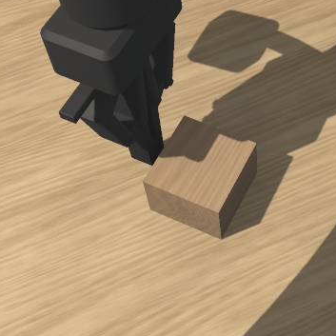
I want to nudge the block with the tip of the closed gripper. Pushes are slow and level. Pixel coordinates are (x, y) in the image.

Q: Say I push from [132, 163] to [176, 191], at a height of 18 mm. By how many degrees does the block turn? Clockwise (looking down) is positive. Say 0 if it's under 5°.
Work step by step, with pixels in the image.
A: In the image, it goes mostly right.
The center of mass is at [202, 176].
The push's line passes below the center of mass.
Pushing right, below the center of mass, turns it counterclockwise.
Answer: -17
